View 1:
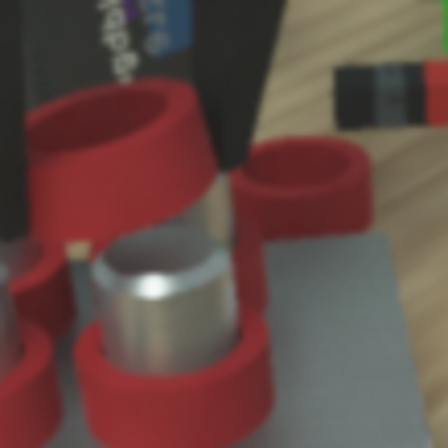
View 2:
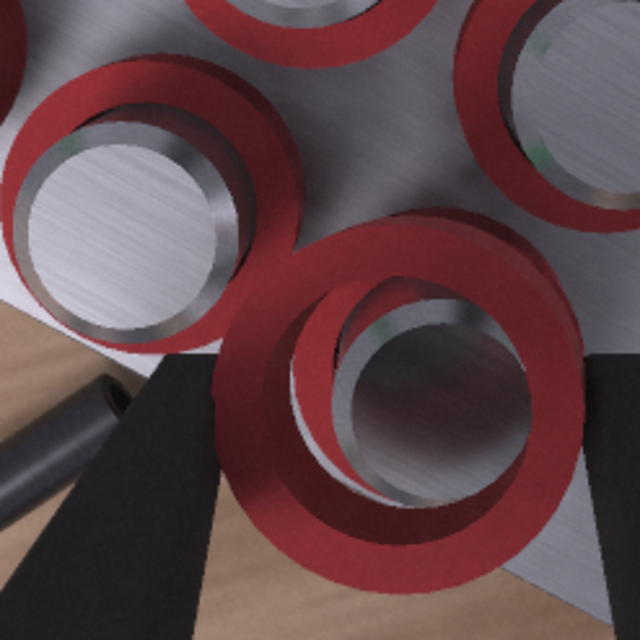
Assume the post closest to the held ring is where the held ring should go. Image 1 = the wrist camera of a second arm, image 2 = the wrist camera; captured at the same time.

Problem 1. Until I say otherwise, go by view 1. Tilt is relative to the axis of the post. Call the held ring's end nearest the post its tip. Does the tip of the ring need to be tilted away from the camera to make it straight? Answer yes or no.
yes
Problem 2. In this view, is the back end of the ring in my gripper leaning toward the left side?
Yes
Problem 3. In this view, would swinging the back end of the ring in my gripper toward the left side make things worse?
Yes
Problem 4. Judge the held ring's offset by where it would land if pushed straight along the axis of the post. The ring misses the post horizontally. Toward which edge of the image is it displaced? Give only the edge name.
left
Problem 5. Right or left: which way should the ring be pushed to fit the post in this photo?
It should be pushed to the right.
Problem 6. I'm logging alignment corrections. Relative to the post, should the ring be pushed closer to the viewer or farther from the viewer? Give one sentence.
It should be pushed closer to the viewer.
